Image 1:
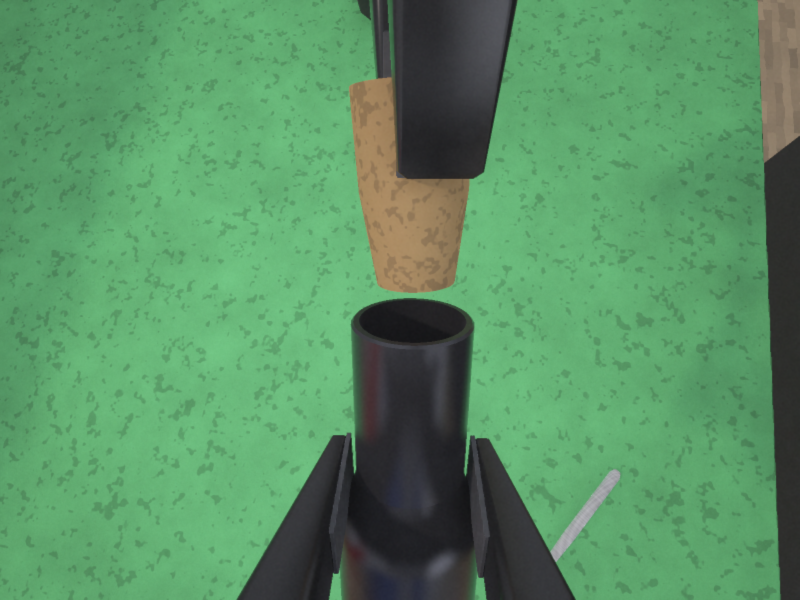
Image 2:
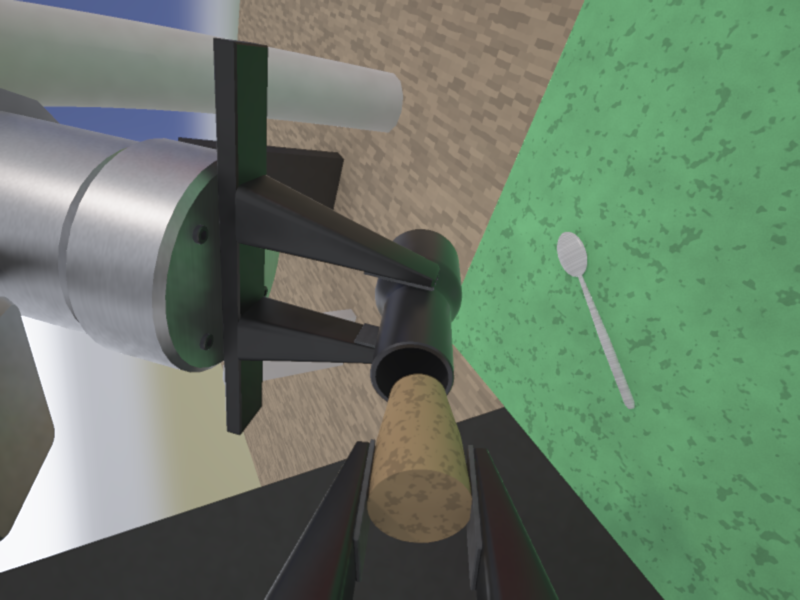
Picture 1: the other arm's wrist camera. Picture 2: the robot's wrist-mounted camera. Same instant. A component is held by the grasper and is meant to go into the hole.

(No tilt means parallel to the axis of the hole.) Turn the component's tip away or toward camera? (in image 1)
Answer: away
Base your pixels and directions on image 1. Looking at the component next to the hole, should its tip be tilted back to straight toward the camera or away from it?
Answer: Its tip should be tilted back away from the camera.
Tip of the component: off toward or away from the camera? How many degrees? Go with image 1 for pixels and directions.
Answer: Toward, 2.5°
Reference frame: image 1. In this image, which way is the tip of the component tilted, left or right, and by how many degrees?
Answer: Right, 2.3 degrees
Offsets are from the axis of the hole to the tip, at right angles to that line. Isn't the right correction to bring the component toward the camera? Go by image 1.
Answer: Yes
